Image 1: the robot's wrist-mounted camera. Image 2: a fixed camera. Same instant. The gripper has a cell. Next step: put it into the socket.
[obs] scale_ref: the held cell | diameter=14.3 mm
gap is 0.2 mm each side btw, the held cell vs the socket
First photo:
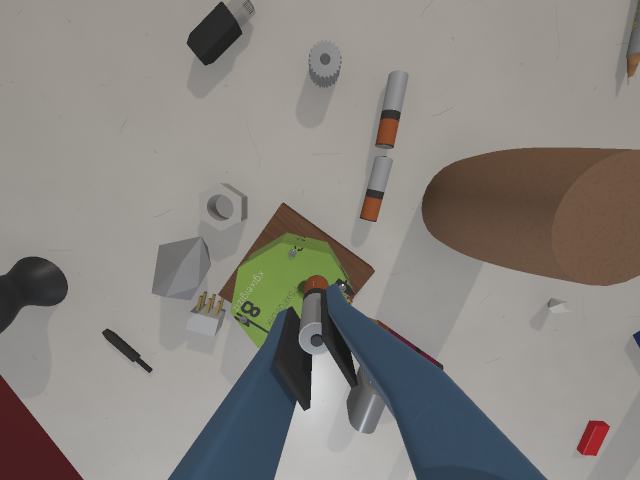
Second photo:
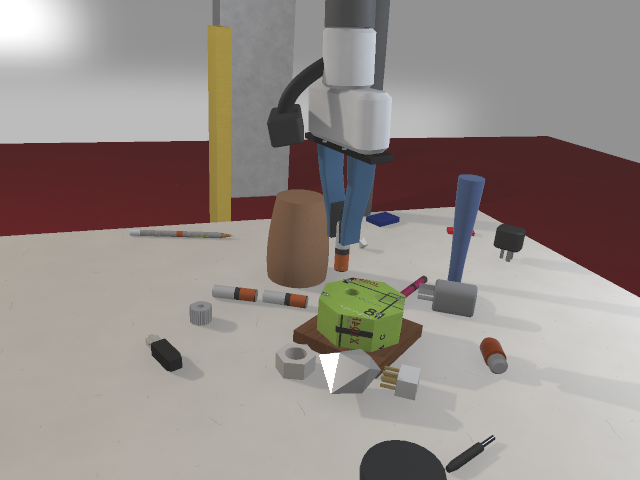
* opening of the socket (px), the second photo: (352, 291)
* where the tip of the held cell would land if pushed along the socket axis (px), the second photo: (339, 288)
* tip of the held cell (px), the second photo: (341, 269)
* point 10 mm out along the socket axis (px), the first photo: (307, 296)
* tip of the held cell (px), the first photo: (316, 286)
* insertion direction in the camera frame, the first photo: [-0.02, -0.22, 0.97]
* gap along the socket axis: 22 mm
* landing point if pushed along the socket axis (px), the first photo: (316, 273)
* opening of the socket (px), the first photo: (307, 290)
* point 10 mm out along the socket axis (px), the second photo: (353, 282)
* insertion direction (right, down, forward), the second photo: [-0.06, 0.93, 0.37]

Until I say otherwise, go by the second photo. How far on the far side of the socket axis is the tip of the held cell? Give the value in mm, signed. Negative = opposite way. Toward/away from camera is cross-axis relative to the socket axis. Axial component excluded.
5
